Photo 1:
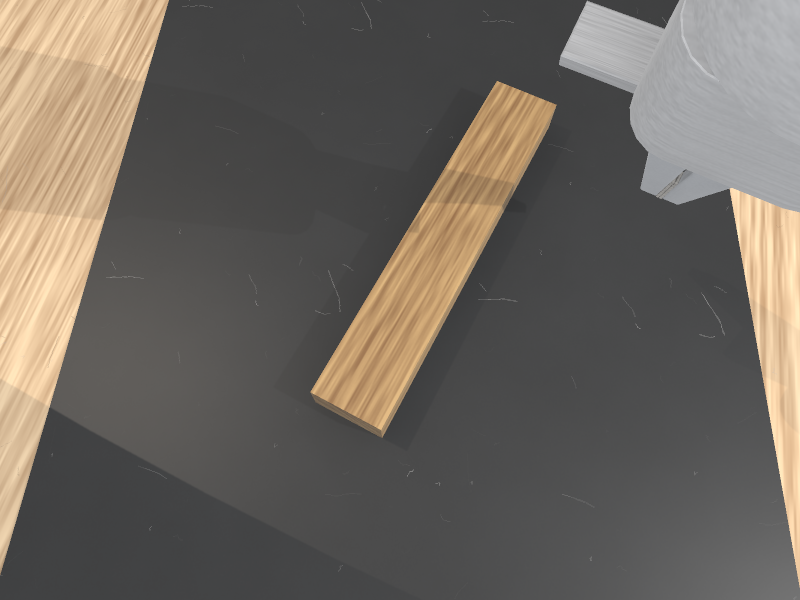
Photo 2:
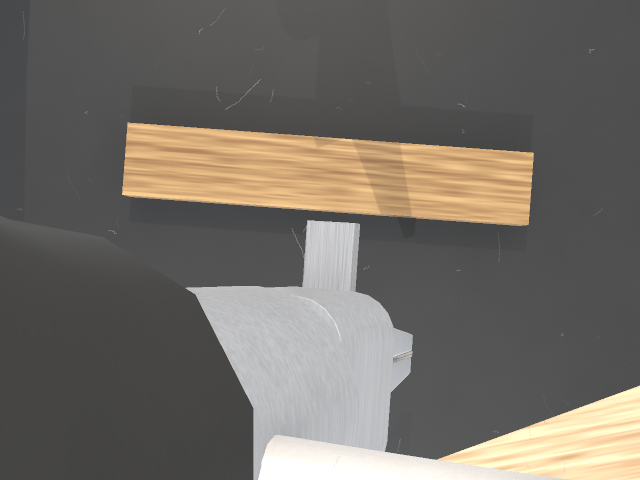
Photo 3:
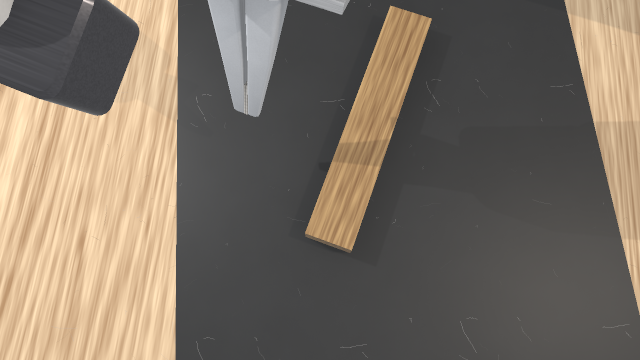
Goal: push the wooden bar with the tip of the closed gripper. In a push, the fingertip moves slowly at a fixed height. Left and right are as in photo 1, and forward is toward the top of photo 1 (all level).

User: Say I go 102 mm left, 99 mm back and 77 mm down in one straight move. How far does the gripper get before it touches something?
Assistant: About 109 mm
